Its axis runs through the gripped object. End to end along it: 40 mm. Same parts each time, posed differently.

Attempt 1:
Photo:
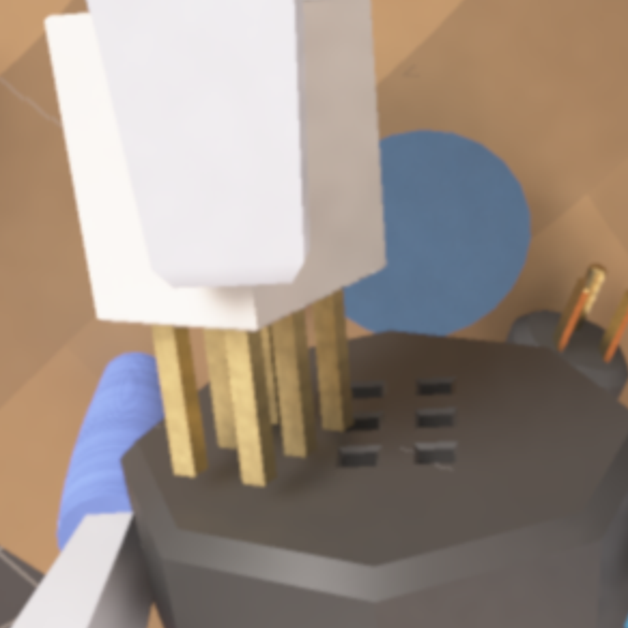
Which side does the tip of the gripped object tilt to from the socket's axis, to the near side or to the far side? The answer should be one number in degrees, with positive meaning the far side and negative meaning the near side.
-7
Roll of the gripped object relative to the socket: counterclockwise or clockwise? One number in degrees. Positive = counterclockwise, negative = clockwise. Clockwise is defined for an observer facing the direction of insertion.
-24

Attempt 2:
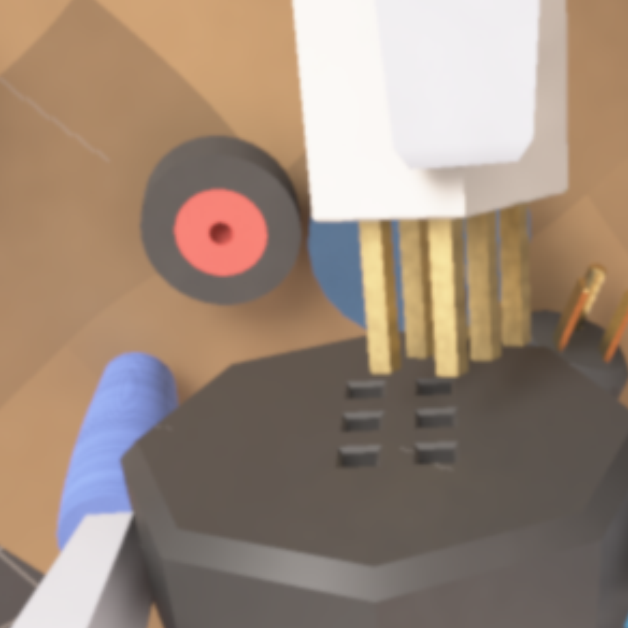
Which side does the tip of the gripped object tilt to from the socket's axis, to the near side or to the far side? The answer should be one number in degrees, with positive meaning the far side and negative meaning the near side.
-12
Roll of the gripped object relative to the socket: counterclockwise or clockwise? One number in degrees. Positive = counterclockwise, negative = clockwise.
-28

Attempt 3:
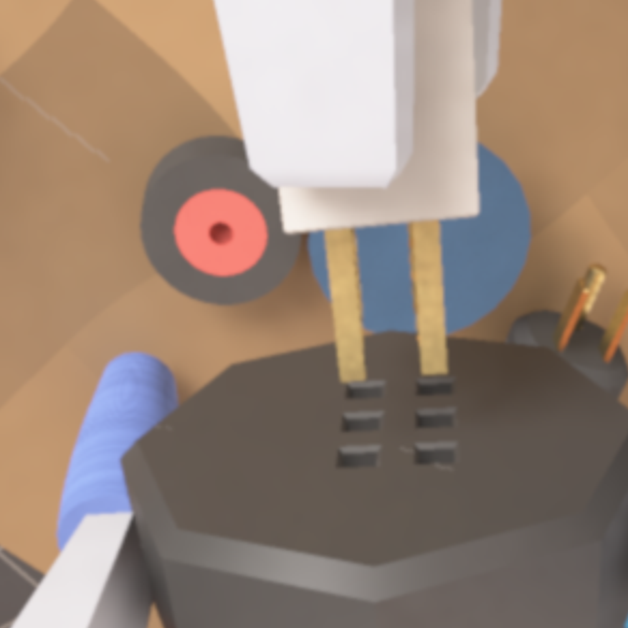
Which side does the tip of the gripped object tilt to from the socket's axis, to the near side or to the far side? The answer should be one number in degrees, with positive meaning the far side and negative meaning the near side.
0
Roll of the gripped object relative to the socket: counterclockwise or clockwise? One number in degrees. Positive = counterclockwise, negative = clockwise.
3

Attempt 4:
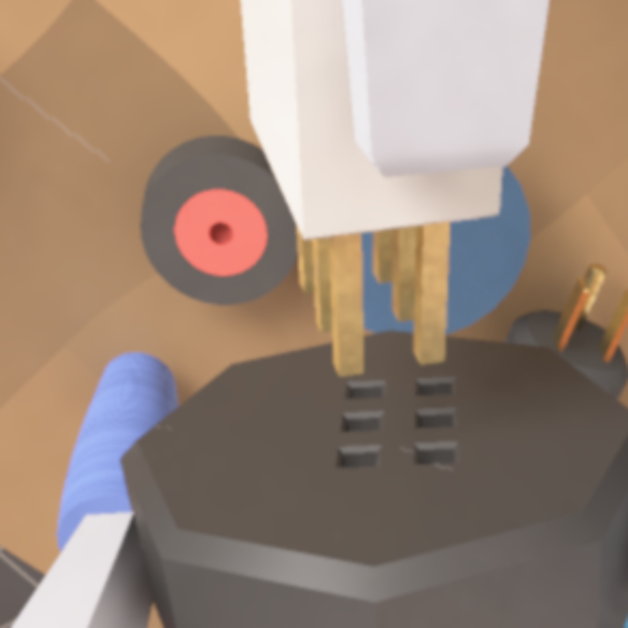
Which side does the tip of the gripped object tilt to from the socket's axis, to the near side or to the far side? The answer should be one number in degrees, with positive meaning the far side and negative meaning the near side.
9
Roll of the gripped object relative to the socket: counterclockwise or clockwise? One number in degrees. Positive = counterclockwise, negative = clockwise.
16

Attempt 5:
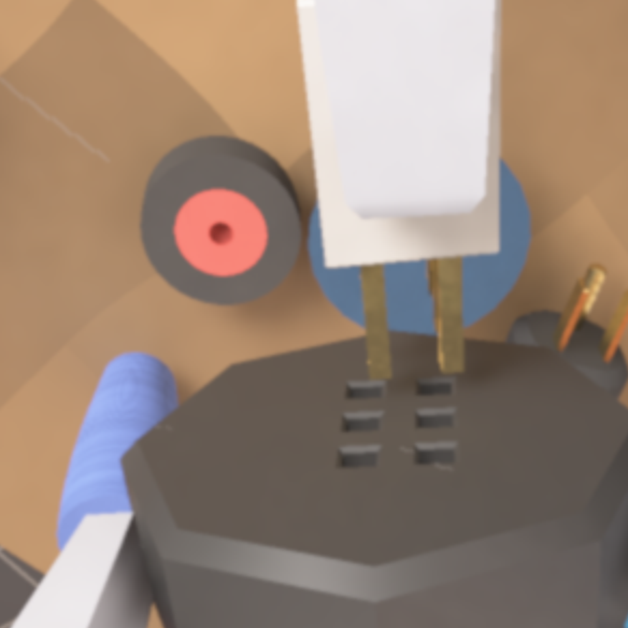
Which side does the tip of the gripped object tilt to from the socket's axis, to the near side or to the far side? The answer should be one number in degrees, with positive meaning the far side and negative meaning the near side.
11
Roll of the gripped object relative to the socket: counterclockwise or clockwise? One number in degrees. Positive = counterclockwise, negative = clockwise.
5

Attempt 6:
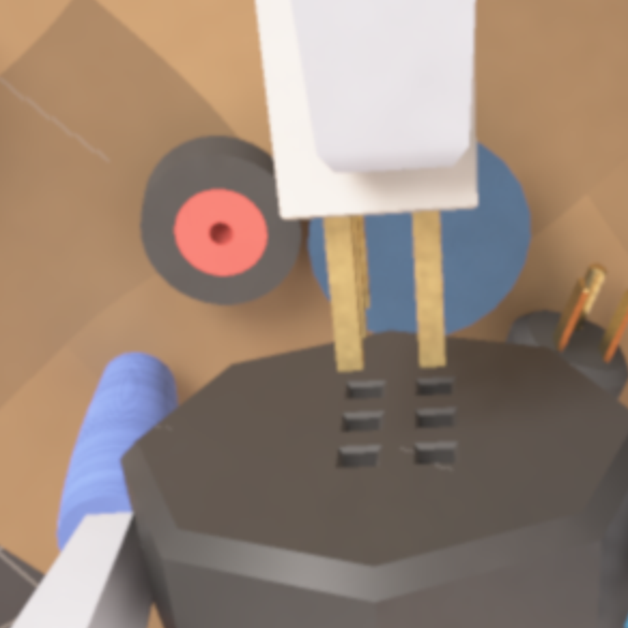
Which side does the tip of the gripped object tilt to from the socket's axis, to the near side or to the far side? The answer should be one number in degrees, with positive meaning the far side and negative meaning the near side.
0
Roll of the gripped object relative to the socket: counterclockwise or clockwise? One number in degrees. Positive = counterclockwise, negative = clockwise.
0
